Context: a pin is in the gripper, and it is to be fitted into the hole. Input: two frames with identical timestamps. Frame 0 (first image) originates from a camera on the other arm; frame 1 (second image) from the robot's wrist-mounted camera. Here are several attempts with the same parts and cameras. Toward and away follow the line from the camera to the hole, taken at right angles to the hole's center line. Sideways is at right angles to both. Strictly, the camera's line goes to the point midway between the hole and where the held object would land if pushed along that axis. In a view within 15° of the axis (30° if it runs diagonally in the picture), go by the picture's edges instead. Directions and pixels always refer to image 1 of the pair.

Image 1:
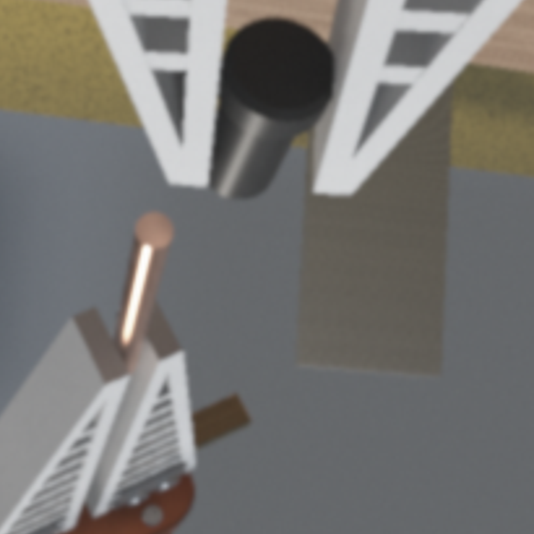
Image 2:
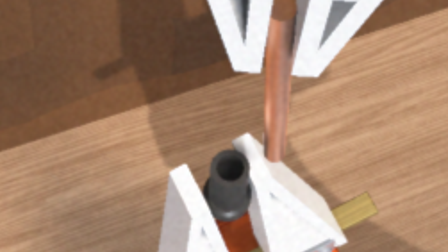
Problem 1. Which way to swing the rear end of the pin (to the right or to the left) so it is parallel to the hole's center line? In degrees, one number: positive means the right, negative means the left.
-2
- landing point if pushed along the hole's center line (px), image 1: (169, 190)

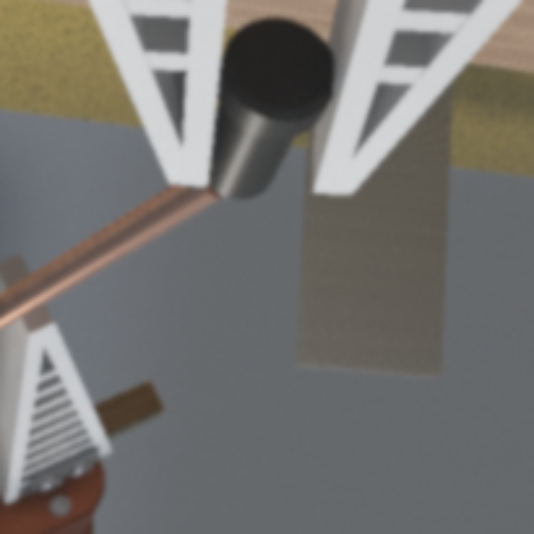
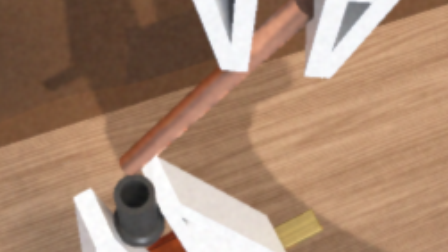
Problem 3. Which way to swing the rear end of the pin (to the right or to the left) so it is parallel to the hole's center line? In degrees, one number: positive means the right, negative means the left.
26
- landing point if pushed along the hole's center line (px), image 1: (231, 141)

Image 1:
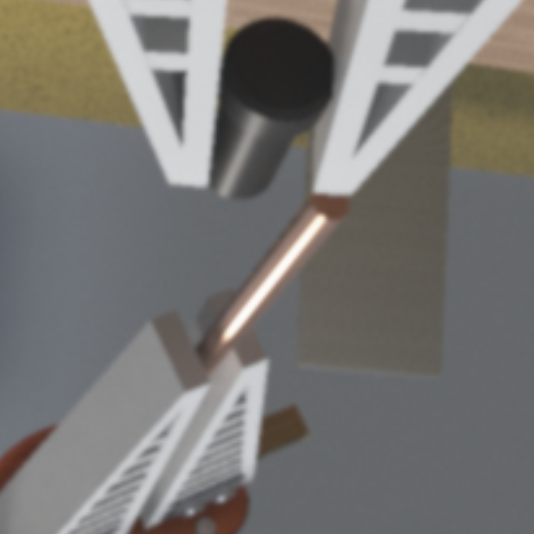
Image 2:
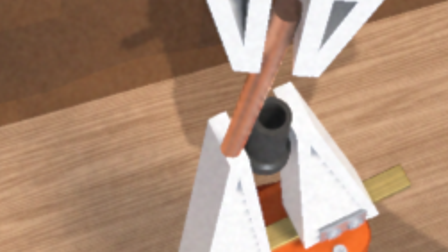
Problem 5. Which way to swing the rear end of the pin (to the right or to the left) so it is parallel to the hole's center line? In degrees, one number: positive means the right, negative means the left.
4
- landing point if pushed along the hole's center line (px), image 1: (331, 200)

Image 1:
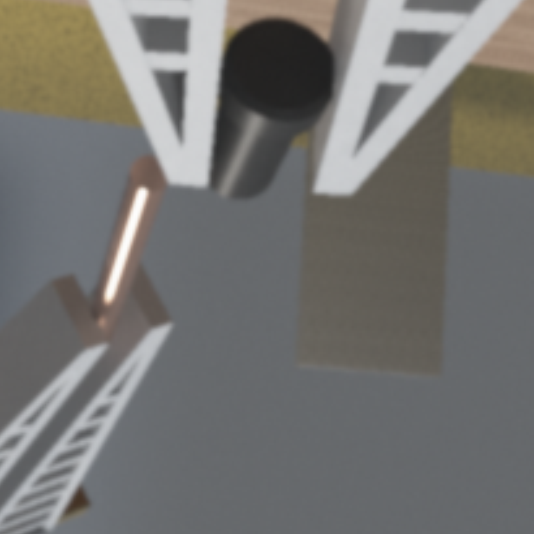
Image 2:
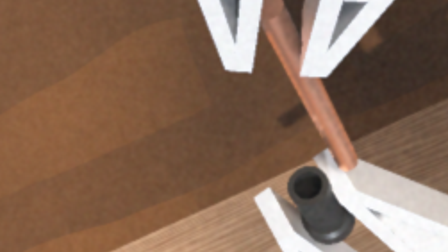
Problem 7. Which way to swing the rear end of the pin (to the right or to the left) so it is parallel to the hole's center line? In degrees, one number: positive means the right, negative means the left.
0
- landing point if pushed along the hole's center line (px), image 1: (153, 162)
